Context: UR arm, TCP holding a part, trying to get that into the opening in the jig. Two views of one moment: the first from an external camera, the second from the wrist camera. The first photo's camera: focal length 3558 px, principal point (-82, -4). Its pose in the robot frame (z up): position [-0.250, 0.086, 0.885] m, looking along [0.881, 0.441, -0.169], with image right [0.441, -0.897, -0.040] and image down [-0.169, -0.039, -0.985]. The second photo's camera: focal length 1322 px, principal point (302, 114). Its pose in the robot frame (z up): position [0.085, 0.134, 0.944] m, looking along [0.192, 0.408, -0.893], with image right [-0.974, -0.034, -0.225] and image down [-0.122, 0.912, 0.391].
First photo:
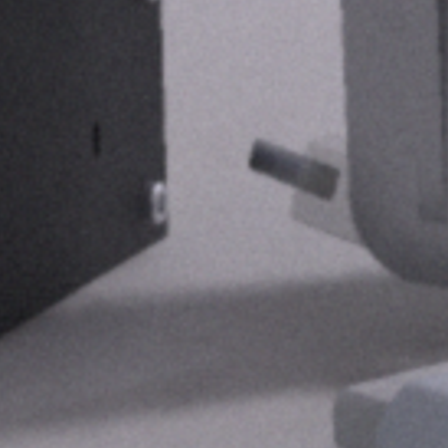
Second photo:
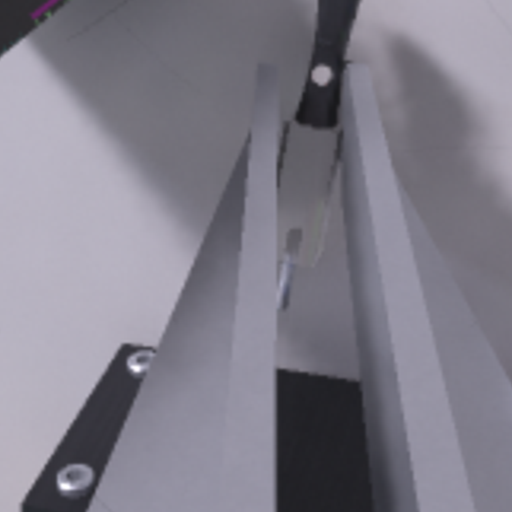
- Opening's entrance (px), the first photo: (96, 139)
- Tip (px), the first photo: (253, 153)
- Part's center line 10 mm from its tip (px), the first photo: (331, 184)
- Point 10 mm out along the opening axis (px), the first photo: (175, 144)
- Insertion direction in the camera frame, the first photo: [-0.90, -0.04, 0.44]
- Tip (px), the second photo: (281, 305)
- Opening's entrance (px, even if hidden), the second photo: (224, 430)
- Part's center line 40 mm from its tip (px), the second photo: (338, 7)
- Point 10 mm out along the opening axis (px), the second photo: (225, 370)
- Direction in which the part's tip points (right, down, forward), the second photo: [-0.18, 0.97, 0.16]
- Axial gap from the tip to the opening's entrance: 22.8 mm
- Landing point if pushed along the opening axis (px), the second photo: (276, 445)
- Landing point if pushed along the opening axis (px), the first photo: (68, 141)
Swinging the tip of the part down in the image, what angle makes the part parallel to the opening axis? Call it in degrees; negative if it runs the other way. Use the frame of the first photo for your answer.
16.8
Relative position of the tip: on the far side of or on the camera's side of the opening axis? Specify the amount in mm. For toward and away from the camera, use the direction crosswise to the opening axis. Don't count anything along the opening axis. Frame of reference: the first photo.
Camera's side, 8.1 mm
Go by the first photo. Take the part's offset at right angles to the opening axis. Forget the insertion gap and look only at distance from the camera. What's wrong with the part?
Too close to the camera.
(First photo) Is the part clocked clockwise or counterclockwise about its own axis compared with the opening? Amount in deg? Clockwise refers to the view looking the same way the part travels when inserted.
Hard to tell from this view: somewhere between 2.0° clockwise and 27.0° counterclockwise. I'd look again from closer, or from another side.
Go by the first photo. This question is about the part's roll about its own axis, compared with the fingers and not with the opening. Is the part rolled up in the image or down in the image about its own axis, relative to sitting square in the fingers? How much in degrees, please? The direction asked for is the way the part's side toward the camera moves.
Can't tell exactly from this view: somewhere between 16.0° up and 13.0° down. A closer look or another angle would help.
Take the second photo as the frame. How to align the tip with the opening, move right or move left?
Left
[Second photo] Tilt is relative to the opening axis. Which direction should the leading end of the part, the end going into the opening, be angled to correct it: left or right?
right
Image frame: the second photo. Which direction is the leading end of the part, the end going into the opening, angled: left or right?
left
